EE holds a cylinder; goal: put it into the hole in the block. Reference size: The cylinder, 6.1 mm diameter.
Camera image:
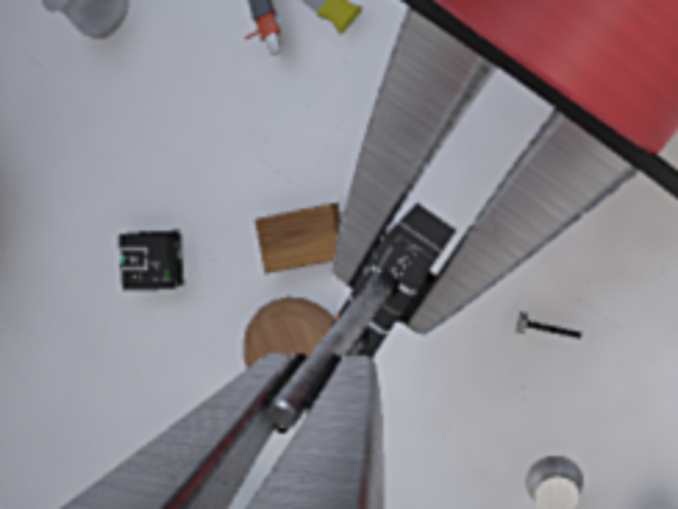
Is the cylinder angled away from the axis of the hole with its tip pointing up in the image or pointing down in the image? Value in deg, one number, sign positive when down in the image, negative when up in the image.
0
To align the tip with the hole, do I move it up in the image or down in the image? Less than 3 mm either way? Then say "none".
none
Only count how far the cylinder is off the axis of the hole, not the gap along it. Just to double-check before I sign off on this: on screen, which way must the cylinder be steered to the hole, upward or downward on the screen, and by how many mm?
Downward, 1.9 mm
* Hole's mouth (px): (388, 285)
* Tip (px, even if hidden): (385, 281)
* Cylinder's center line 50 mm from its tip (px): (314, 373)
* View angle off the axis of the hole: 29°
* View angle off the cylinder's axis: 29°
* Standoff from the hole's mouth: 1.5 mm
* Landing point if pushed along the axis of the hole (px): (387, 279)
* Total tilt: 0°
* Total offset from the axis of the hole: 1.9 mm
